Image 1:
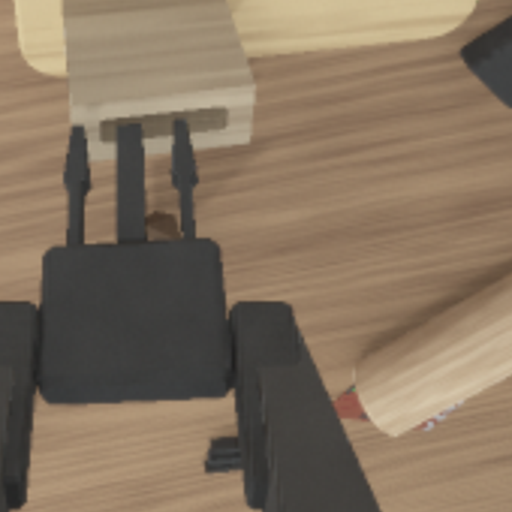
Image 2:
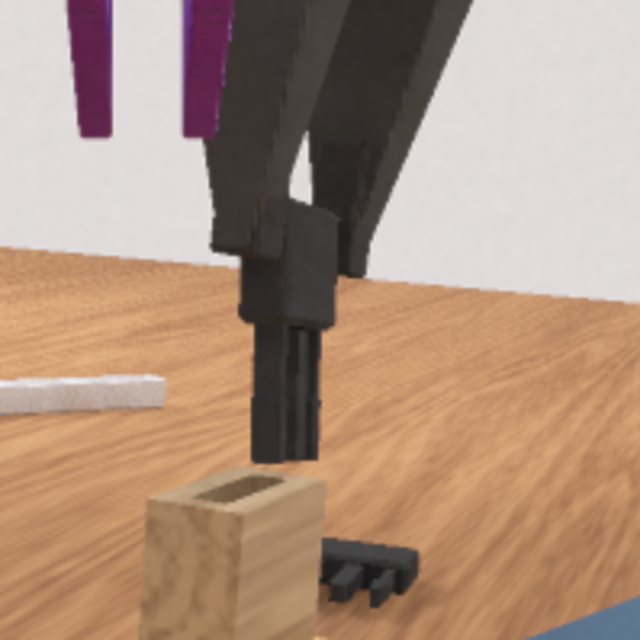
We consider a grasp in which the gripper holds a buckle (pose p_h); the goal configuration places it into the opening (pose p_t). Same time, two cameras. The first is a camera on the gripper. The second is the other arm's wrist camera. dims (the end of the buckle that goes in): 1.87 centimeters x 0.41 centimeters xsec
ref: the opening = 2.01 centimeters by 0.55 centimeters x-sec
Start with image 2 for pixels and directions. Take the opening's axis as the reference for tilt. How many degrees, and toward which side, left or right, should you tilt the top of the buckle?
3 degrees, right
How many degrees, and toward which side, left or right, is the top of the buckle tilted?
3 degrees, left
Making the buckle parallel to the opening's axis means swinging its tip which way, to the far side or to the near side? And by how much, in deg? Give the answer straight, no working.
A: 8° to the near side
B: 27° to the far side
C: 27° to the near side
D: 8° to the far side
D
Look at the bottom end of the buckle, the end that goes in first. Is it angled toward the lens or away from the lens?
toward
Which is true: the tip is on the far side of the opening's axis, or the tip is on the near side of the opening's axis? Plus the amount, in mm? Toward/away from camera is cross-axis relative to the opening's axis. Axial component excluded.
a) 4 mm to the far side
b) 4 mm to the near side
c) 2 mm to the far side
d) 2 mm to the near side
a
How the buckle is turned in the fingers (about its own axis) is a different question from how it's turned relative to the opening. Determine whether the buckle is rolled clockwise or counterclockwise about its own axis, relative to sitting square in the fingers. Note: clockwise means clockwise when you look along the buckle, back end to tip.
counterclockwise
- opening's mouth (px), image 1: (163, 124)
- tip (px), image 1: (129, 130)
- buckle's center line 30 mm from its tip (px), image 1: (134, 353)
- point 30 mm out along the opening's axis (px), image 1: (205, 321)
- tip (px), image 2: (285, 461)
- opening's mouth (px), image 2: (240, 488)
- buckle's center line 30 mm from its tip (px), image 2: (290, 235)
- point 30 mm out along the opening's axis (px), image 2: (257, 260)
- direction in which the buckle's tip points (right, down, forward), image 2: [-0.02, 1.00, 0.02]
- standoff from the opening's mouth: 3 mm
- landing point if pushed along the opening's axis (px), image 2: (283, 485)
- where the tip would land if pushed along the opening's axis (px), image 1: (126, 112)
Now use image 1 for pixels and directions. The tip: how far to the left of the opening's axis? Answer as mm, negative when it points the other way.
5
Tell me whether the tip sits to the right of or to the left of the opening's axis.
left
